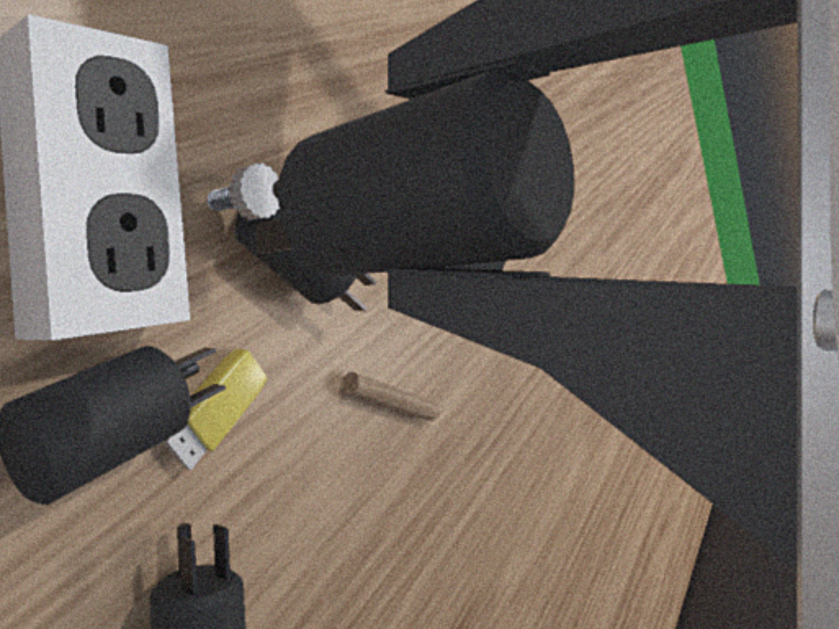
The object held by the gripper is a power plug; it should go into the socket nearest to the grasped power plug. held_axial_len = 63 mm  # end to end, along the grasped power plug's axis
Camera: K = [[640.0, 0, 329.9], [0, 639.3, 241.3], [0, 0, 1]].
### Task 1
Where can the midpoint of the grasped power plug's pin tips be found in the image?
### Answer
(280,216)
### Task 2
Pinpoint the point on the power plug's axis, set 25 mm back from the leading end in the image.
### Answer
(357,199)
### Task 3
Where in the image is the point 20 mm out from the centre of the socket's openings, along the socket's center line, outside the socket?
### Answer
(168,235)
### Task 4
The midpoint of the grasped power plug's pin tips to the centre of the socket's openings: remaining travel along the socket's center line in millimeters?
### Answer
65 mm
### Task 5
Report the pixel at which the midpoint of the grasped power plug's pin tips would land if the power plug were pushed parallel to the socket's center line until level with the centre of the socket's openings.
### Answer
(129,243)
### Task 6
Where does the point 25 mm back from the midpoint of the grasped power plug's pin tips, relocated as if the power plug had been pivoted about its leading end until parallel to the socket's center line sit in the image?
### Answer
(366,200)
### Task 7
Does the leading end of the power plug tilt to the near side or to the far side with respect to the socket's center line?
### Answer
far side
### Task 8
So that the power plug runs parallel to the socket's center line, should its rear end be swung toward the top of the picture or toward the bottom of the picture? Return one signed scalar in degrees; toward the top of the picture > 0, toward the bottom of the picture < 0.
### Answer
-1
